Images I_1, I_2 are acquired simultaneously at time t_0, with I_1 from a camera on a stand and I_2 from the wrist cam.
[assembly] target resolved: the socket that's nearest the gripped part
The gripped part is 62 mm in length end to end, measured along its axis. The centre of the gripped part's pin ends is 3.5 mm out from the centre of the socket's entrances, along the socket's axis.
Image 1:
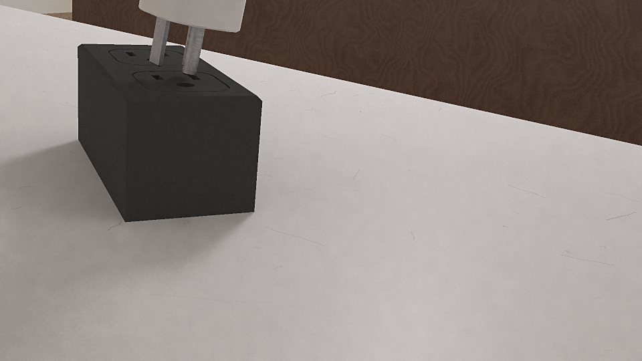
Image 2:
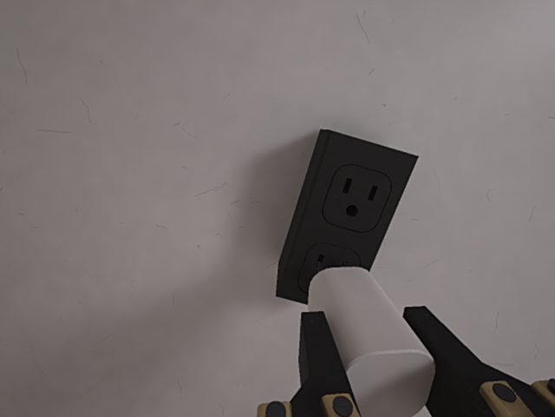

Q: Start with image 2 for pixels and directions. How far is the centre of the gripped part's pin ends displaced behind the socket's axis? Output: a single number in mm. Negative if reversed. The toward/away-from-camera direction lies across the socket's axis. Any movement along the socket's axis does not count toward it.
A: -0.7
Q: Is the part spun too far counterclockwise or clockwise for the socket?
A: Counterclockwise
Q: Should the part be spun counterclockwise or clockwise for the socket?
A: Clockwise
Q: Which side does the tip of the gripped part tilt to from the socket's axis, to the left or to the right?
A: left
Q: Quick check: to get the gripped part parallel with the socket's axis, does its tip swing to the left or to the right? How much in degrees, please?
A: right, 7°
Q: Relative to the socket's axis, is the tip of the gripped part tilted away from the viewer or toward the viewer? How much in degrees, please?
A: toward, 5°
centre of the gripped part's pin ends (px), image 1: (179, 70)
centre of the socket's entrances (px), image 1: (180, 80)
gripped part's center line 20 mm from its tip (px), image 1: (190, 10)
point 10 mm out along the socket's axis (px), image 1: (181, 51)
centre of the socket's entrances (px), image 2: (328, 272)
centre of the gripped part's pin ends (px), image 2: (329, 274)
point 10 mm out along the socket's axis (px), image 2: (331, 283)
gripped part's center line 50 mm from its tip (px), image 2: (370, 357)
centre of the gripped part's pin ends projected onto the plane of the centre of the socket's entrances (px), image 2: (329, 271)
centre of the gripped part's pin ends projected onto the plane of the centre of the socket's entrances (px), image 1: (179, 80)
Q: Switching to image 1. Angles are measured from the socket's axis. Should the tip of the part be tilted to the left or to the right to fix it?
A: The tip should be tilted to the right.
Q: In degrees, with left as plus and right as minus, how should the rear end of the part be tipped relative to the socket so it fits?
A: +8°
